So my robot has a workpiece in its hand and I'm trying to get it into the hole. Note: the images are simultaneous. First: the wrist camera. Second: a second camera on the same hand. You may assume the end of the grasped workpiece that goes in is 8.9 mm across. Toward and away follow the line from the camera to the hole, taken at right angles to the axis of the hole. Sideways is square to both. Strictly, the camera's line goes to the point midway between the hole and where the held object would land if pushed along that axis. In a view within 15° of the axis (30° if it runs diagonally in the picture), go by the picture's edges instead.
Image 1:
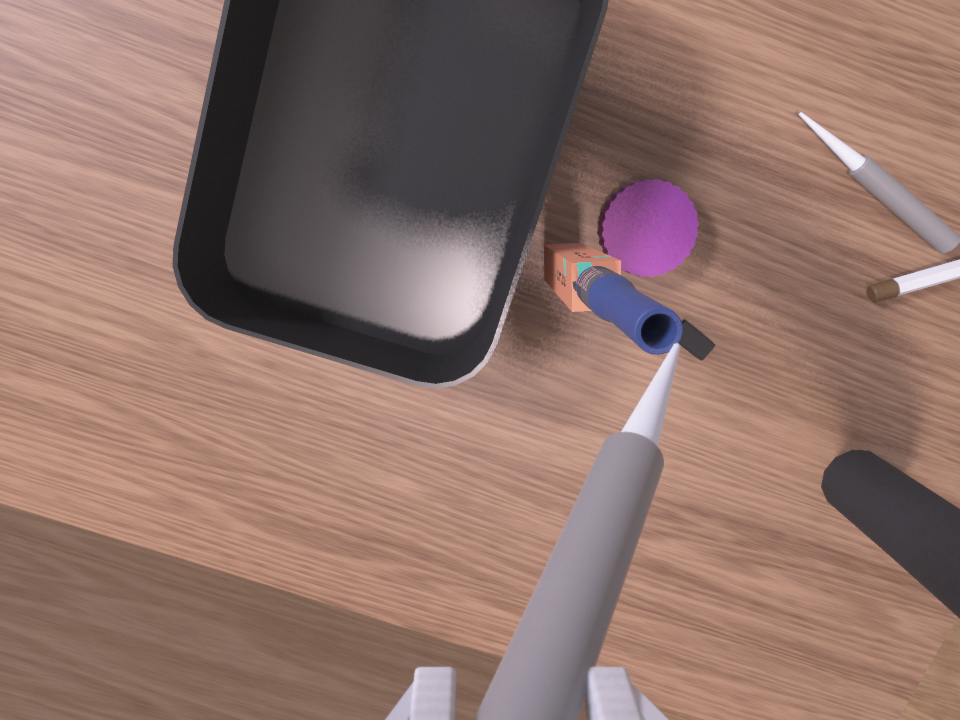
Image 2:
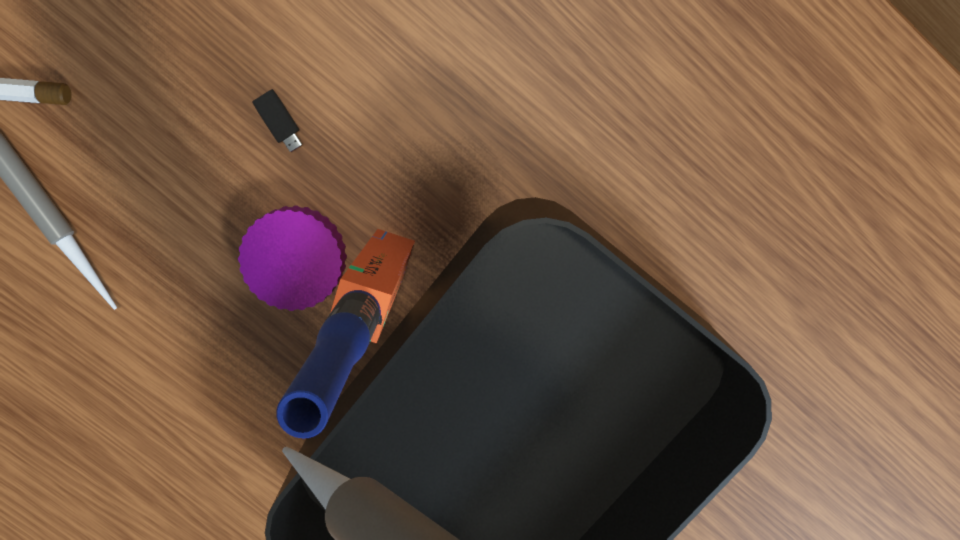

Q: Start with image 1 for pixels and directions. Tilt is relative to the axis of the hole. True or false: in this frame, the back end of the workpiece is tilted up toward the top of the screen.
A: False
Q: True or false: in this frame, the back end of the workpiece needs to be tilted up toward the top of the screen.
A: True
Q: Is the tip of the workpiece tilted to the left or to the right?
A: The tip is tilted to the right.
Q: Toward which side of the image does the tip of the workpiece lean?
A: Right
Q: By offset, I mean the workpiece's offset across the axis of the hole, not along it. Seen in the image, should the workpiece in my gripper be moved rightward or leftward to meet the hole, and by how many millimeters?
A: Rightward, 0.8 mm
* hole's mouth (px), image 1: (658, 331)
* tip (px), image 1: (676, 346)
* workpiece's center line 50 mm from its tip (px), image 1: (627, 469)
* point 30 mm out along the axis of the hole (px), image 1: (692, 355)
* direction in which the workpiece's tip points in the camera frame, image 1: [0.43, -0.51, 0.75]
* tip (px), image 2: (286, 450)
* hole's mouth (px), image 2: (301, 415)
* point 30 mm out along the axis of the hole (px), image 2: (272, 468)
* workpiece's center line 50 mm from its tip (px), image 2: (365, 517)
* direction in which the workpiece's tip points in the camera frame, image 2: [-0.52, -0.05, 0.85]
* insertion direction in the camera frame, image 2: [0.00, -0.23, 0.97]
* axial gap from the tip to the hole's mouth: 20.1 mm
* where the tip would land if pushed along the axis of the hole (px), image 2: (304, 416)
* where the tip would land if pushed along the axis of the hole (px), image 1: (656, 331)
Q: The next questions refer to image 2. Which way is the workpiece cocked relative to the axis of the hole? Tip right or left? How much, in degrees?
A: left, 22.3°
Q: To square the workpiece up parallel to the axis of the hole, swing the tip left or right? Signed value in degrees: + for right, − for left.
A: 22.3
